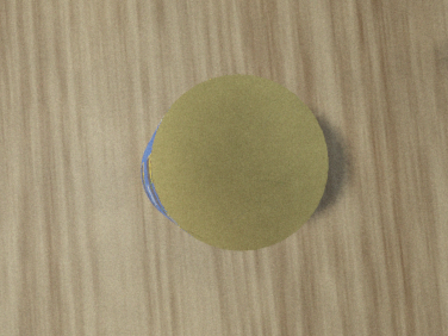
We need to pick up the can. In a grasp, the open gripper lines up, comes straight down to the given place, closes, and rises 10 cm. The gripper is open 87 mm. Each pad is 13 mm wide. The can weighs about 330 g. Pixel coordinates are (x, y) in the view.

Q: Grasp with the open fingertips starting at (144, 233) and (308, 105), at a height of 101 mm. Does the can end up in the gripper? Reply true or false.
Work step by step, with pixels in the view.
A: Way in: clear.
The fingers overlap it by 21 mm from their tips.
Width at the pads: 65 mm
Once gripped, the pads press on it head-on.
Weight: about 330 g
Center of mass: (210, 167), 1 mm horizontally from the middle of where it's gripped
The pads can hold that.
Answer: true
